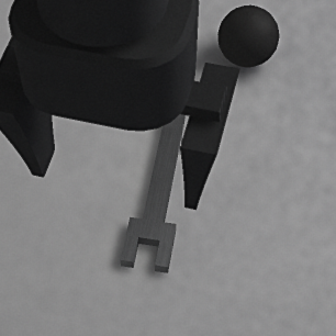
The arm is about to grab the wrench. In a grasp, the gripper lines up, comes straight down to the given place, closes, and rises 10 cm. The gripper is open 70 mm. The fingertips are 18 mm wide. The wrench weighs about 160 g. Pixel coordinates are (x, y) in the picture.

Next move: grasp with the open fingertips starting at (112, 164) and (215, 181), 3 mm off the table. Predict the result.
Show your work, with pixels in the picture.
Way in: clear.
The fingers overlap it by 5 mm from their tips.
Width at the pads: 13 mm
Once gripped, the pads press on it head-on.
Weight: about 160 g
Center of mass: (164, 169), 2 mm horizontally from the middle of where it's gripped
The pads can hold that.
Answer: It's held firmly, and lifts cleanly.
